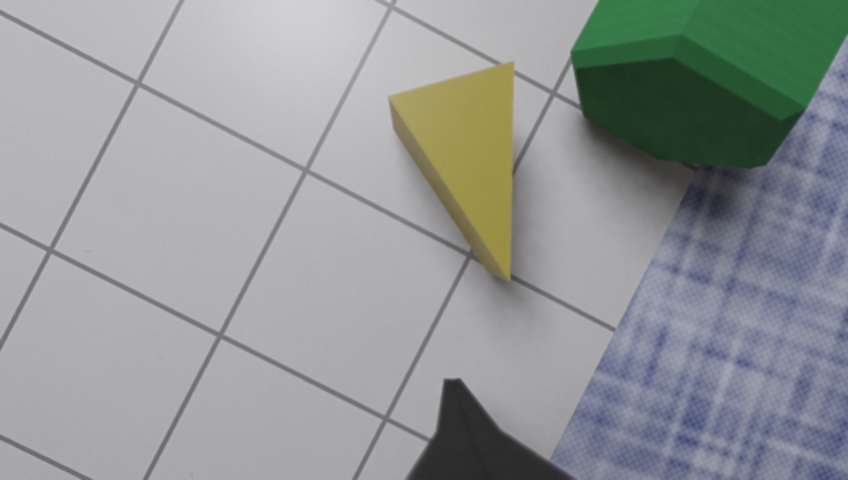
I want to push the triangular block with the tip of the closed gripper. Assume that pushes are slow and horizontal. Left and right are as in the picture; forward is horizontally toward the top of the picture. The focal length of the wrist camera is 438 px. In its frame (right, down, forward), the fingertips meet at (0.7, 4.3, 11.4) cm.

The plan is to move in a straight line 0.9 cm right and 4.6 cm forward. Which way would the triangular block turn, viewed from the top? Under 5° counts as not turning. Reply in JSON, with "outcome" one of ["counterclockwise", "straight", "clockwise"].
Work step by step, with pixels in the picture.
The push goes from (451, 403) to (484, 226).
In the picture, it goes mostly up.
The center of mass is at (462, 158). Projected to the push's height, it's at (466, 153).
The push's line passes right of the center of mass.
Pushing up, right of the center of mass, turns it counterclockwise.
Answer: {"outcome": "counterclockwise"}

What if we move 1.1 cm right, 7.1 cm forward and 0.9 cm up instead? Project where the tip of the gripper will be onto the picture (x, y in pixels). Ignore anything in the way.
(501, 123)

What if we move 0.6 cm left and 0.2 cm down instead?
(429, 400)
